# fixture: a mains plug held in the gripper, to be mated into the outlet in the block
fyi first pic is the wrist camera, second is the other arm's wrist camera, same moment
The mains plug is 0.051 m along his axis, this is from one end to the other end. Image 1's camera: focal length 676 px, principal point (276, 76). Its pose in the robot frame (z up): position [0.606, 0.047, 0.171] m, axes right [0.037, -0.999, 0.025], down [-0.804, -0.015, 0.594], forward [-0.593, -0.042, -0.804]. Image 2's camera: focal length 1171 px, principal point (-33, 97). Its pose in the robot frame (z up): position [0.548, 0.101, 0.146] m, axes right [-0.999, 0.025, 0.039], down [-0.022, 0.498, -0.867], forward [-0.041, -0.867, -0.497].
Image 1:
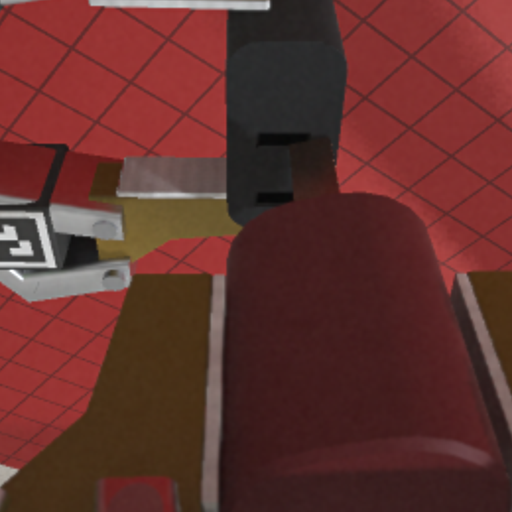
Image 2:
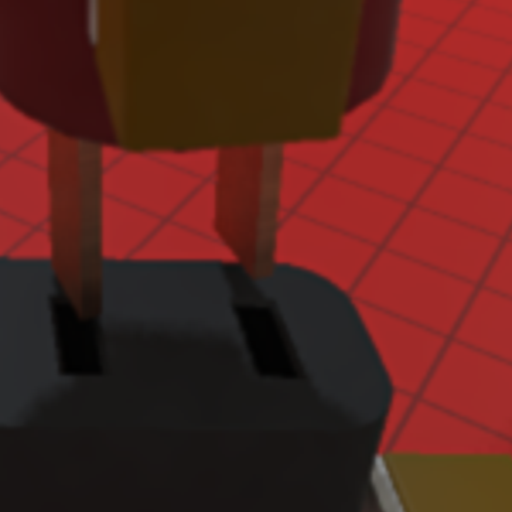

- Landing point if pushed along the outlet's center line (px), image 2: (159, 283)
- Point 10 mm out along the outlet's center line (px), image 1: (285, 219)
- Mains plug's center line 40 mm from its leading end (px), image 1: (352, 415)

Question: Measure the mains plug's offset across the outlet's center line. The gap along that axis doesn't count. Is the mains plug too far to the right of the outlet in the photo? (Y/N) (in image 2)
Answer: N
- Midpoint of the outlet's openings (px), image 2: (172, 335)
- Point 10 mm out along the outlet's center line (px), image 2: (191, 211)
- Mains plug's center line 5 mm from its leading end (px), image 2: (162, 216)

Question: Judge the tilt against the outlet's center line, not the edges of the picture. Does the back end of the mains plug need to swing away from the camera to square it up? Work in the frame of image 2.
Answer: Yes
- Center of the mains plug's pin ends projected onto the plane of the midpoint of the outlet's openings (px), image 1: (317, 171)

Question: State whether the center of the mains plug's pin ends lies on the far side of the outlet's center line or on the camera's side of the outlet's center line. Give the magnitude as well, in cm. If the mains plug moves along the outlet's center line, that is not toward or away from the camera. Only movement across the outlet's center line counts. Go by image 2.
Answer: Far side, 0.54 cm

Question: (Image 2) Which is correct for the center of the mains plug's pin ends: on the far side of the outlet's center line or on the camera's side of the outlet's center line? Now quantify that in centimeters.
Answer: Far side, 0.54 cm
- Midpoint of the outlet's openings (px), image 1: (281, 171)
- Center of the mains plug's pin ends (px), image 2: (160, 274)
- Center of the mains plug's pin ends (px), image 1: (317, 174)
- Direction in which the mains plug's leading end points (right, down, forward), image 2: [0.06, 0.87, 0.49]

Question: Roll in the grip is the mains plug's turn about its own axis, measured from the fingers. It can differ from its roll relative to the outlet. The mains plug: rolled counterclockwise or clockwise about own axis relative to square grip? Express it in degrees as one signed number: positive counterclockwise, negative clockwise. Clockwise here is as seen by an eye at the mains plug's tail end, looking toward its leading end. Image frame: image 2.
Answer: 14

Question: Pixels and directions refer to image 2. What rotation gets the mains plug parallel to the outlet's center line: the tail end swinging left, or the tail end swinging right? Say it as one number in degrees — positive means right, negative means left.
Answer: 5

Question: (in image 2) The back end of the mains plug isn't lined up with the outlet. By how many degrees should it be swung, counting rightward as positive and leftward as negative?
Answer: +5°

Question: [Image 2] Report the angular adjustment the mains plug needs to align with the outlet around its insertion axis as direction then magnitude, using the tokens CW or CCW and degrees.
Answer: CW 14
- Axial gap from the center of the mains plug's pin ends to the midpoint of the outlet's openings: 0.08 cm

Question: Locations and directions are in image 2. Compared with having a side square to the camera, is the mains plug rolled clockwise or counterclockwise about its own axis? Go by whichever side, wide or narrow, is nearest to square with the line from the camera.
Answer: Counterclockwise
